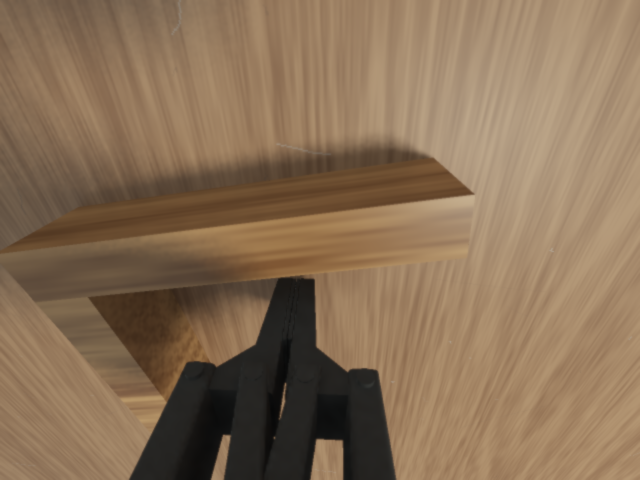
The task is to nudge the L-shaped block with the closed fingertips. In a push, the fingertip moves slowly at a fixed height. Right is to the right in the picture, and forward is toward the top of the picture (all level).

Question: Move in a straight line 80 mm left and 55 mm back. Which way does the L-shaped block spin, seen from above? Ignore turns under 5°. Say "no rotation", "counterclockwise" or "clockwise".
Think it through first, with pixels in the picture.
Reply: The push goes from (297, 300) to (143, 378).
In the picture, it goes mostly left.
The center of mass is at (197, 285). Projected to the push's height, it's at (204, 274).
The push's line passes below the center of mass.
Pushing left, below the center of mass, turns it clockwise.
Answer: clockwise

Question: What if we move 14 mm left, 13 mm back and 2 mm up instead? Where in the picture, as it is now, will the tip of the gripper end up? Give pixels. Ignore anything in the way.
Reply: (265, 325)

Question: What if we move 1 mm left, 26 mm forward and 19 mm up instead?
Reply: (282, 279)

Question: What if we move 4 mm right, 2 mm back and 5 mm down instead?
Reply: (307, 294)

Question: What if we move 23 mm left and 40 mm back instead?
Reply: (252, 361)
